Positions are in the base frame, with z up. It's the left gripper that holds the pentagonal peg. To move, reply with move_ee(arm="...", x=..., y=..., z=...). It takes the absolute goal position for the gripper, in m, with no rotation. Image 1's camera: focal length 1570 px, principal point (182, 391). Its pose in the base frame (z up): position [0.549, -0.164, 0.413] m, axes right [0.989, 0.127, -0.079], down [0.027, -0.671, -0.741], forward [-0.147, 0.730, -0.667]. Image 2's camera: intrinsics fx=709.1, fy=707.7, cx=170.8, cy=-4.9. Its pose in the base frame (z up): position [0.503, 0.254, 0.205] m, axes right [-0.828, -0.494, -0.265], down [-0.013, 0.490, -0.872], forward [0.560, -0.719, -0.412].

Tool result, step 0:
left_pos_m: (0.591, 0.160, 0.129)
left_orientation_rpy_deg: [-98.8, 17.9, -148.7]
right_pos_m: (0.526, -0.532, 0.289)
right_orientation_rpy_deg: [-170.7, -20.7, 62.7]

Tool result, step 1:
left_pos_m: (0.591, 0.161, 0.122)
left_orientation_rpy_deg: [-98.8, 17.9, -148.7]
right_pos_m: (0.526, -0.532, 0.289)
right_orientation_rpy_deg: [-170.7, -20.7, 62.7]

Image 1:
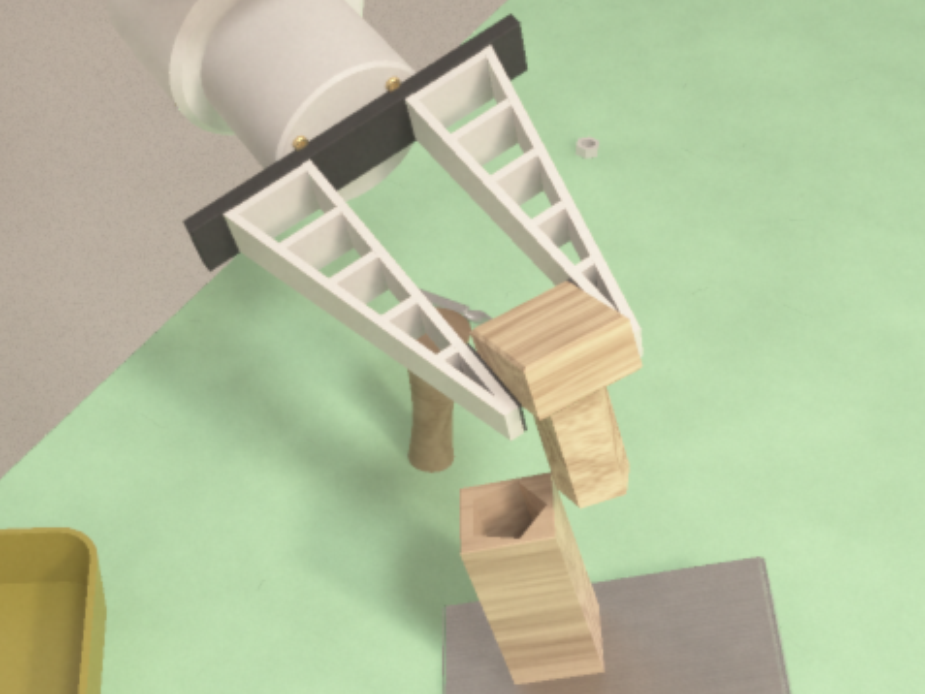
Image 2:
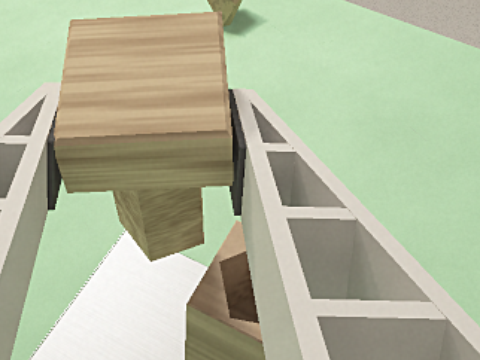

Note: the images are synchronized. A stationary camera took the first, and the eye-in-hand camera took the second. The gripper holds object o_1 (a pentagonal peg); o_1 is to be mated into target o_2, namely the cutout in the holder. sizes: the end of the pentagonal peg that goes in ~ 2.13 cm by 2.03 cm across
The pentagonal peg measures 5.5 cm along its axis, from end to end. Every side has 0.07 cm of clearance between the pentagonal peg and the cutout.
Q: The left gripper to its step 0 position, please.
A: move_ee(arm="left", x=0.591, y=0.160, z=0.129)
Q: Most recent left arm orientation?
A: [-98.8, 17.9, -148.7]
